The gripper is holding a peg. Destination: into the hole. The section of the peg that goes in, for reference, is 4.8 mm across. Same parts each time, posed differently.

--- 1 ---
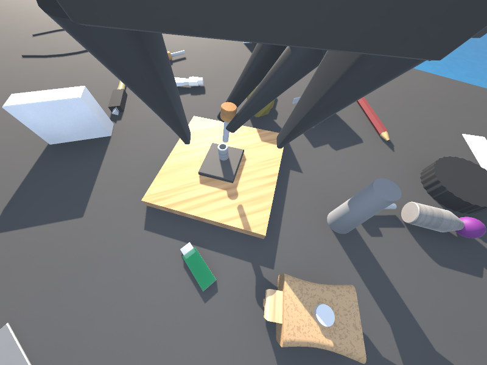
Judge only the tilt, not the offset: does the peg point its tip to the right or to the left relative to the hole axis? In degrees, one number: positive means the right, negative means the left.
-8.3

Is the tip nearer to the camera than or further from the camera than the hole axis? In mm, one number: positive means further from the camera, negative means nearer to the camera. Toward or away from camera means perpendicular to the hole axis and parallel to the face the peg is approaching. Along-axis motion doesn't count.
1.2
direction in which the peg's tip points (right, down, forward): [-0.14, 0.55, 0.82]
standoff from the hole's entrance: 5.8 mm

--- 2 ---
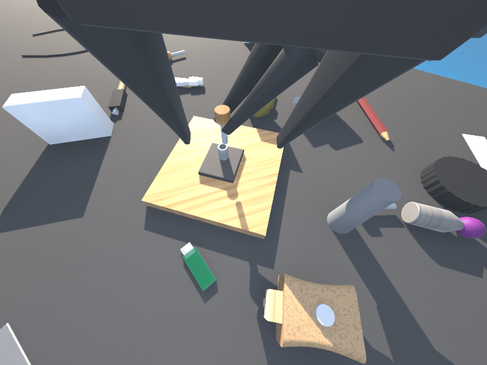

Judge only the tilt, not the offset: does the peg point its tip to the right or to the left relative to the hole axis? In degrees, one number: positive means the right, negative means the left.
0.0

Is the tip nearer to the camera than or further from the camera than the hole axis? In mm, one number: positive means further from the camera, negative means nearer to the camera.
1.0
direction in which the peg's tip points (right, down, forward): [0.00, 0.53, 0.85]
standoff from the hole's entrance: 4.2 mm

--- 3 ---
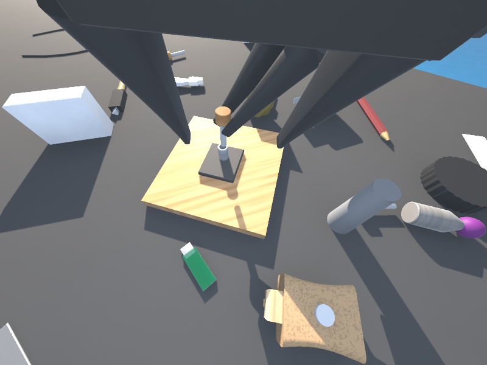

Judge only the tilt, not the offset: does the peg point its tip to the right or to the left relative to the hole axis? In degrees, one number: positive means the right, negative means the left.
-3.6

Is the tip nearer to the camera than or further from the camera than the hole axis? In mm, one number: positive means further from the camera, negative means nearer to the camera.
-1.8
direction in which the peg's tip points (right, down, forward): [-0.06, 0.56, 0.83]
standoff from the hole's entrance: 4.5 mm

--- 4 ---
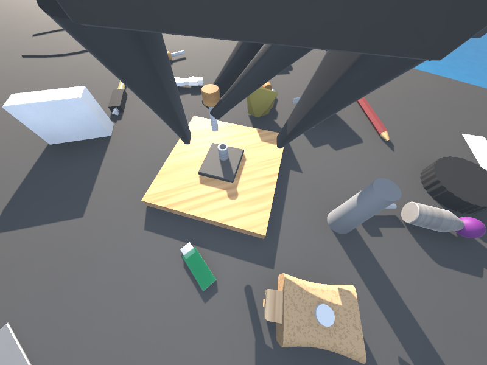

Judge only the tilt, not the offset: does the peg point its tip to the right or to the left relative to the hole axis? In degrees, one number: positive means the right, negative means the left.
-1.0

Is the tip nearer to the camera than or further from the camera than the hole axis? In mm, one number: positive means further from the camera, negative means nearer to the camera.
-0.3
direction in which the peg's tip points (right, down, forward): [-0.02, 0.55, 0.83]
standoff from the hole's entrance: 20.0 mm

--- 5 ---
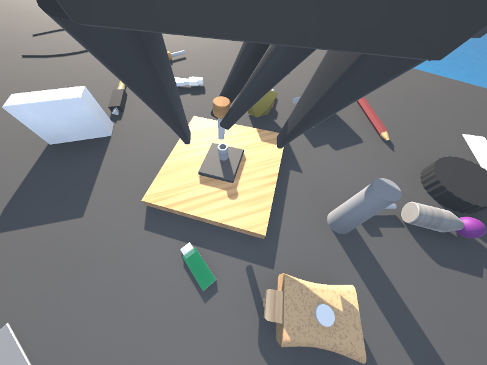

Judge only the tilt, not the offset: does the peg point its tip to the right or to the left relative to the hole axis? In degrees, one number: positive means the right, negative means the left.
-4.9

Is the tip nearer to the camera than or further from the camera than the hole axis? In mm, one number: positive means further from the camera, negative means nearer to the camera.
-2.6
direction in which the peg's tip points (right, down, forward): [-0.09, 0.52, 0.85]
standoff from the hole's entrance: 13.6 mm

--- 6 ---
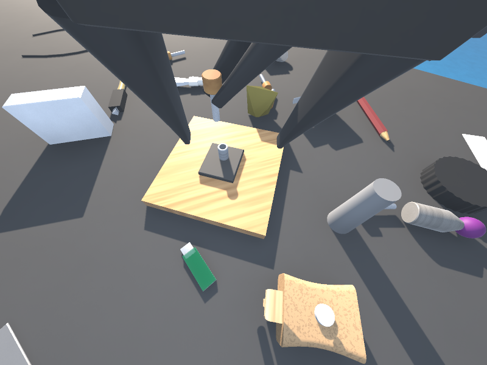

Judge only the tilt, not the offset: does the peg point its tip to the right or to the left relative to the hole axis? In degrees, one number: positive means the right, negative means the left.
-0.7

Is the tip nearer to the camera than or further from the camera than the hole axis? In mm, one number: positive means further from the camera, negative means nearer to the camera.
-0.4
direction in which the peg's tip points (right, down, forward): [-0.02, 0.51, 0.86]
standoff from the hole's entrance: 29.4 mm

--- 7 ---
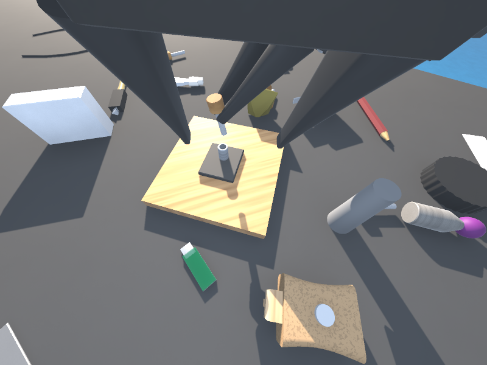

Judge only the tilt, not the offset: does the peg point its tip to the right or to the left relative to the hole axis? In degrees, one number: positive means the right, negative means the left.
8.1

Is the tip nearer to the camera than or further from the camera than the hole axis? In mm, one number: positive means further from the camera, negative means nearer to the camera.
4.6
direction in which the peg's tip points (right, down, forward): [0.14, 0.53, 0.84]
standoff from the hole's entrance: 10.6 mm

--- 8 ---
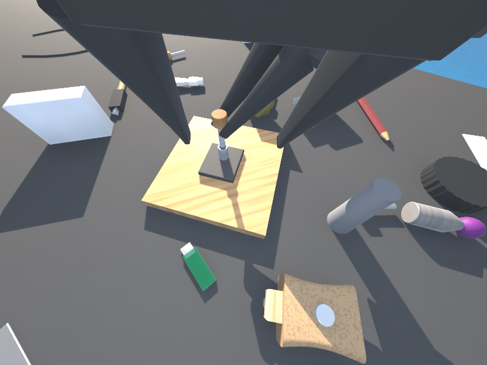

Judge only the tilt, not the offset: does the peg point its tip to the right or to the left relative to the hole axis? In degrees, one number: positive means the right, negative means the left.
0.0

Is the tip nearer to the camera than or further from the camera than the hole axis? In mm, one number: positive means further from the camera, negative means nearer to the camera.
0.0
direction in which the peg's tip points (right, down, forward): [0.00, 0.53, 0.85]
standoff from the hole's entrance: 1.6 mm
